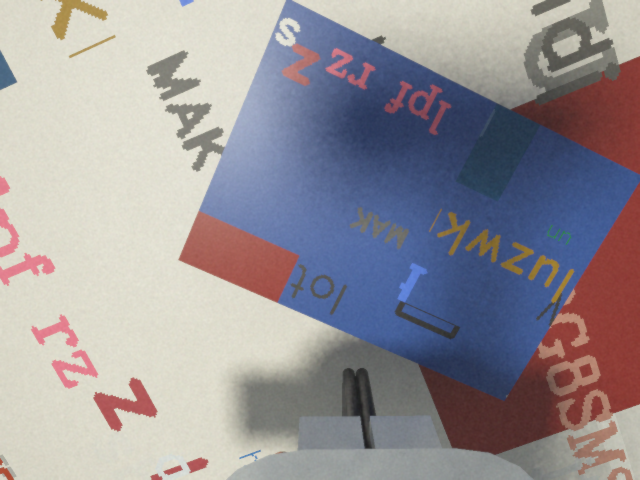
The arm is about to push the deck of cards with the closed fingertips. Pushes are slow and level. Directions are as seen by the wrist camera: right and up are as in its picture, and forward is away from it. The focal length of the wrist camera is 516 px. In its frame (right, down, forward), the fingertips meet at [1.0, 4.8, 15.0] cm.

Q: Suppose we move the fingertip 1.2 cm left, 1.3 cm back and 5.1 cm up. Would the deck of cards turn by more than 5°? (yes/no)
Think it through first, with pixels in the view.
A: The push goes from [354, 404] to [311, 226].
In the view, it goes mostly up.
The center of mass is at [400, 211].
The push's line passes left of the center of mass.
Pushing up, left of the center of mass, turns it clockwise.
Answer: yes
